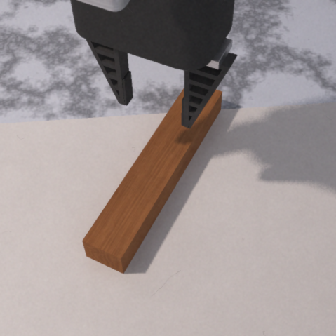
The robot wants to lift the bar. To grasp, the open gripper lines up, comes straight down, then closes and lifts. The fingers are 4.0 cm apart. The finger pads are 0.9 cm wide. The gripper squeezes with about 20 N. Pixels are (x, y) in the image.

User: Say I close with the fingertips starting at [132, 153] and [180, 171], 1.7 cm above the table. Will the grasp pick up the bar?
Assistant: Yes.
